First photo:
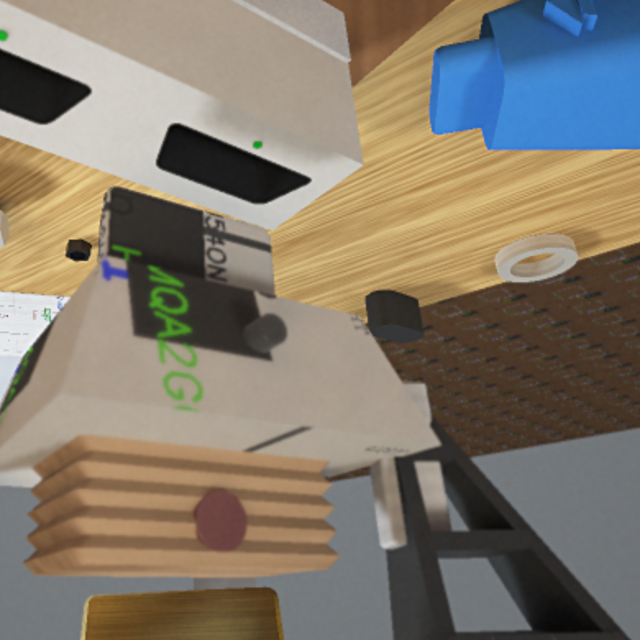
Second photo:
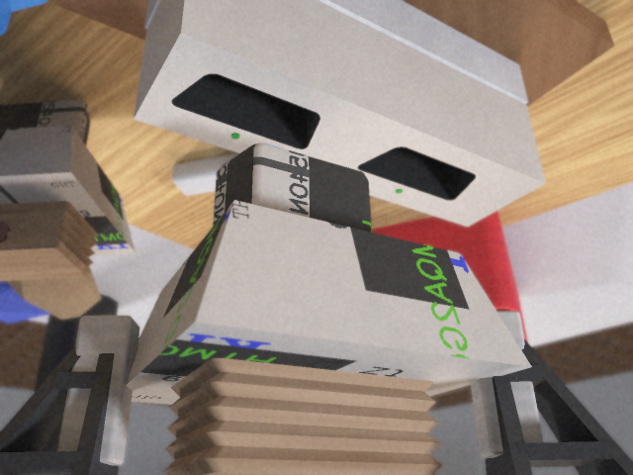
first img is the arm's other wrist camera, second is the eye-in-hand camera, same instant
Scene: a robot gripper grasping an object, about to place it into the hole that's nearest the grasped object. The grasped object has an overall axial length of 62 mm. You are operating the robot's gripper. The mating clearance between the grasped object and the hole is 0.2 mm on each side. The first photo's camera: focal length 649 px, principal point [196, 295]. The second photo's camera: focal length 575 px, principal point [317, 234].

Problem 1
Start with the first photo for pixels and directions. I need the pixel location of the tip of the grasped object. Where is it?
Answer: [178, 225]
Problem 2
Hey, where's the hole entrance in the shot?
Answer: [228, 170]
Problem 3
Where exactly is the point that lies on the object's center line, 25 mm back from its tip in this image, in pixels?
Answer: [179, 345]
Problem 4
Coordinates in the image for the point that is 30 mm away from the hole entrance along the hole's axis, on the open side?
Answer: [233, 301]
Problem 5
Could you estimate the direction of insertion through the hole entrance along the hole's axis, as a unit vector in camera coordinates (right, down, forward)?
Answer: [-0.01, -0.90, 0.44]
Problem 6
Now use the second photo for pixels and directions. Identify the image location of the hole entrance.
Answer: [254, 112]
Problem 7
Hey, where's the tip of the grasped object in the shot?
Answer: [300, 173]
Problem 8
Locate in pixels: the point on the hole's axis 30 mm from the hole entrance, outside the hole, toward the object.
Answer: [251, 229]
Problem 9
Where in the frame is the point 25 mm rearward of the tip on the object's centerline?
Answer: [301, 279]
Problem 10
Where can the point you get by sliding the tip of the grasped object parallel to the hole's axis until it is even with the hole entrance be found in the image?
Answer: [299, 118]
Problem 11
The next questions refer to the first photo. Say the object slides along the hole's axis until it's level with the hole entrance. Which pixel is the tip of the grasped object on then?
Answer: [178, 162]
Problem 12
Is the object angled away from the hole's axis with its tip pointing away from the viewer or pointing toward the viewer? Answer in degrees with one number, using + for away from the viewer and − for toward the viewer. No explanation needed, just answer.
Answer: 1
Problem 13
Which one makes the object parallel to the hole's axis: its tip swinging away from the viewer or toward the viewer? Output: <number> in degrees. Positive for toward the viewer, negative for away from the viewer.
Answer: 1
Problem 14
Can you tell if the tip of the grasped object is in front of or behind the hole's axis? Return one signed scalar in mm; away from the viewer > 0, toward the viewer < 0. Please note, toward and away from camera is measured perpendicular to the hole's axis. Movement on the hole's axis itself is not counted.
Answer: -3
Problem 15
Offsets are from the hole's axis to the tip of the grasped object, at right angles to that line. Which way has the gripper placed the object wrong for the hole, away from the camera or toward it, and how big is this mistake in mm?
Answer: Toward the camera, 3 mm.
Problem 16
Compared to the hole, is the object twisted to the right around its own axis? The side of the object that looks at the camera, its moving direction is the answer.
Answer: No
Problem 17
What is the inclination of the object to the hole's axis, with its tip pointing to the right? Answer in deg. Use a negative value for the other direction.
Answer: 0
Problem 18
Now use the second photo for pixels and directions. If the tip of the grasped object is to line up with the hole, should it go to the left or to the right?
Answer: Left
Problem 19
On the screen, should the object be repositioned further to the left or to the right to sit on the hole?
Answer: It should be repositioned further to the left.
